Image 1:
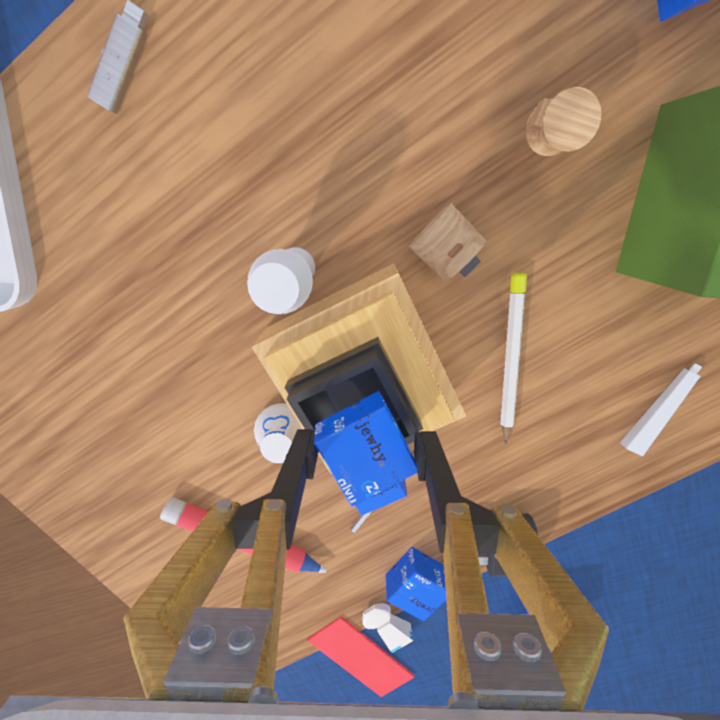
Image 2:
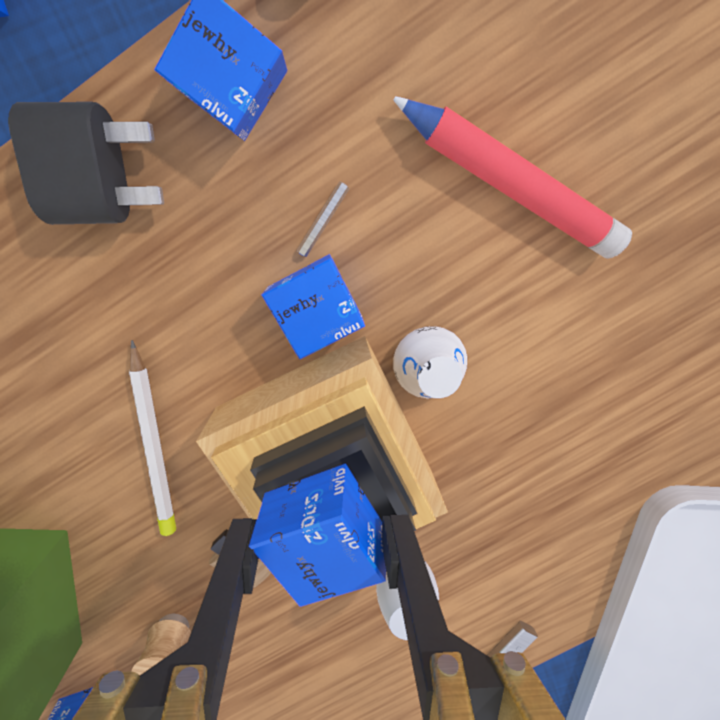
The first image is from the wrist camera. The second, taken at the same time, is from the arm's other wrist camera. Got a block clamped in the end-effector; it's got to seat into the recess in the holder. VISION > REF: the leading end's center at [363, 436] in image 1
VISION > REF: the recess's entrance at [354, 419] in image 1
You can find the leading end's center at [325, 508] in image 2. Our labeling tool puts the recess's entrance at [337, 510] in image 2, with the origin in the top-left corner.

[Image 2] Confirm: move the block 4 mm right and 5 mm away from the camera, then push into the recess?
Not yet. Tilt the block's back end 5° right and 9° toward the camera, pivoting on its leading end. Then make that move, and guide it straight in.
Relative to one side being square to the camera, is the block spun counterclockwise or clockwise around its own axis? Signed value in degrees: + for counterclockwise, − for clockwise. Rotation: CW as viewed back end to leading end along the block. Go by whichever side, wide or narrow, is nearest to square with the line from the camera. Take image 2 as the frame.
33
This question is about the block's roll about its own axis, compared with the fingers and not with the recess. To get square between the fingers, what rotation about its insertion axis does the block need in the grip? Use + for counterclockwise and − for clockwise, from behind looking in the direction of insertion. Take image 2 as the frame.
-28°
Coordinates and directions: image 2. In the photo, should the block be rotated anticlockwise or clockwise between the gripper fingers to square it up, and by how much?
It should be rotated 28° clockwise between the fingers.
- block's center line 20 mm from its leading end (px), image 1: [367, 454]
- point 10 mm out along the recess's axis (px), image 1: [353, 430]
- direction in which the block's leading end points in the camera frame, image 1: [-0.07, -0.20, 0.98]
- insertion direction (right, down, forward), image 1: [0.01, -0.34, 0.94]
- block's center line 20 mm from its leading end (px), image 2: [320, 557]
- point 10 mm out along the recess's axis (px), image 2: [337, 528]
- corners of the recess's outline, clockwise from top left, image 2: [266, 492], [361, 449], [403, 527], [315, 565]
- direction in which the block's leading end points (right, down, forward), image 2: [0.02, -0.45, 0.89]
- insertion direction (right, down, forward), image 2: [-0.07, -0.32, 0.95]
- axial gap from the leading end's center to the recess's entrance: 6 mm
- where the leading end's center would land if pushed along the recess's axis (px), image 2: [325, 498]
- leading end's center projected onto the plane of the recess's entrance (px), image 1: [363, 429]
